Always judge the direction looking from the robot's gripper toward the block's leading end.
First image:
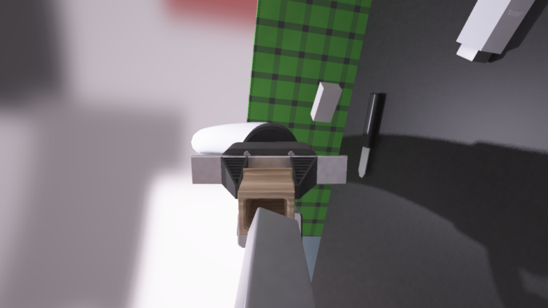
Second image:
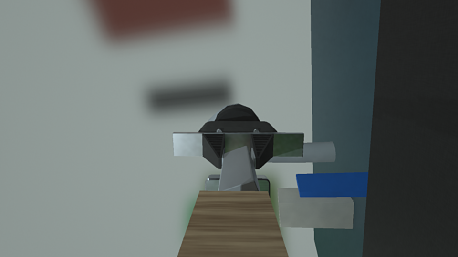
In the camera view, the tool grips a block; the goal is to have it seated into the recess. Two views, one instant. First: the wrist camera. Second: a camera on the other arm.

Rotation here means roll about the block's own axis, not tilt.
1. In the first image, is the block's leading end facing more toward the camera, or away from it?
away

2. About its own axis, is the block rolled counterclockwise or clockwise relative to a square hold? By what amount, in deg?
21.0° clockwise
